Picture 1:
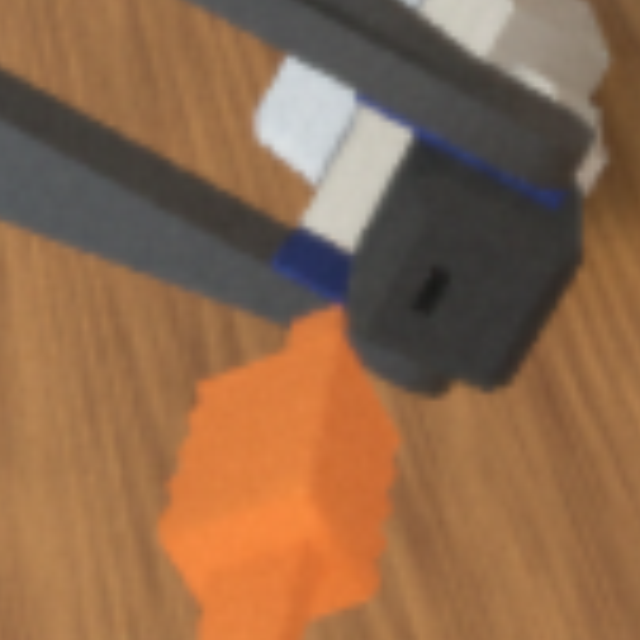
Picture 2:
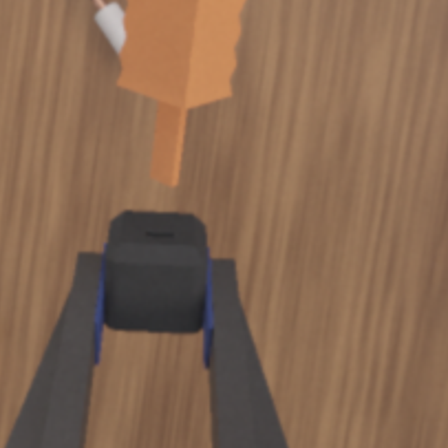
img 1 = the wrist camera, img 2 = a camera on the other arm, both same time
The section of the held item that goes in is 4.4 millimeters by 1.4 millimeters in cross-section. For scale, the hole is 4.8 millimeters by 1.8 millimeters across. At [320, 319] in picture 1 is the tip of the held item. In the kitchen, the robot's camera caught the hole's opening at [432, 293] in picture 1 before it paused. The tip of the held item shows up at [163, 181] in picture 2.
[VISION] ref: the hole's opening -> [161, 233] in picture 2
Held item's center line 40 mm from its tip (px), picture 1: [256, 608]
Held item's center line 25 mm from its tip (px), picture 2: [182, 18]
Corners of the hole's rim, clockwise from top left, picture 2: [147, 230], [175, 232], [175, 237], [147, 235]
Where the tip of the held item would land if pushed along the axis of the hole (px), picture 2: [159, 262]
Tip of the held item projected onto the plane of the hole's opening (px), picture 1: [335, 246]
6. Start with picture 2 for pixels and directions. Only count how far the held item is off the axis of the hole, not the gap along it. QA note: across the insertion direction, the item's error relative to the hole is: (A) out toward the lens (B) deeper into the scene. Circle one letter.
A
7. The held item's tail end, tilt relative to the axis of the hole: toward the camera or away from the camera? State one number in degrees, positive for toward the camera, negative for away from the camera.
-1
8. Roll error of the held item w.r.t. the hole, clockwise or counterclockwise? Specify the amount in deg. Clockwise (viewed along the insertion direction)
Can't tell exactly from this view: probably between 49 degrees clockwise and 18 degrees clockwise. I'd look again from closer, or from another side.
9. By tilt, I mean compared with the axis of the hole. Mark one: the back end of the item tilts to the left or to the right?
right
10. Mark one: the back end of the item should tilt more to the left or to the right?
left
